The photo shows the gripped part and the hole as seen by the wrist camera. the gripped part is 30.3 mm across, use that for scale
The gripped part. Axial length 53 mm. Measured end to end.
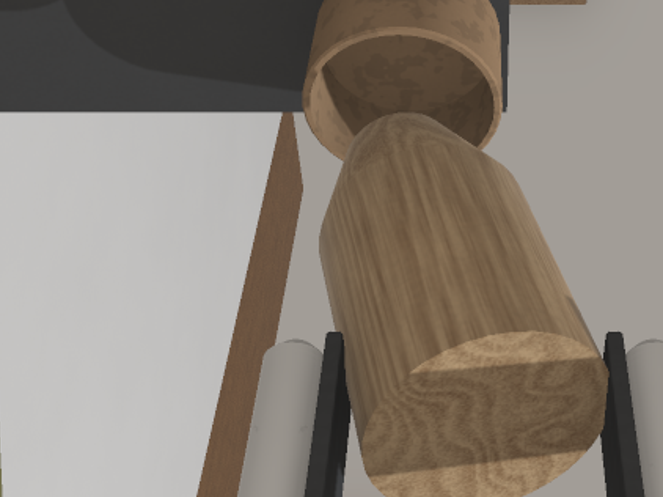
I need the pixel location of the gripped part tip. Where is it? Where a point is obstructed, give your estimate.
(398, 156)
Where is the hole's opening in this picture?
(402, 108)
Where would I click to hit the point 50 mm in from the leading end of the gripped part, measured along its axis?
(484, 408)
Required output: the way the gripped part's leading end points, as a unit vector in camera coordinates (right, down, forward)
[-0.26, -0.51, 0.82]
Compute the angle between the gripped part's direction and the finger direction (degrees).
16°
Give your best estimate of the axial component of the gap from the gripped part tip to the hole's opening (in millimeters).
11.5 mm
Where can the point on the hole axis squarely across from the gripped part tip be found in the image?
(398, 156)
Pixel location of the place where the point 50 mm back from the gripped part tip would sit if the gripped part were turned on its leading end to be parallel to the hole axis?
(374, 448)
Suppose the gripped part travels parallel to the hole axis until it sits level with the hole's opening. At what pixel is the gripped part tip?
(402, 108)
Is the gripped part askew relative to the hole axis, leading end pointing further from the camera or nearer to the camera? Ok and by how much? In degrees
Further, 8°
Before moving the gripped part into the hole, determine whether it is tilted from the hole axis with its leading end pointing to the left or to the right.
Left
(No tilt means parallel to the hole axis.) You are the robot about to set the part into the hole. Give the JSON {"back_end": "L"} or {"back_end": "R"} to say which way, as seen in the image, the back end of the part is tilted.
{"back_end": "R"}
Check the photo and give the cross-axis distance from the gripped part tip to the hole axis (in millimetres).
0.1 mm
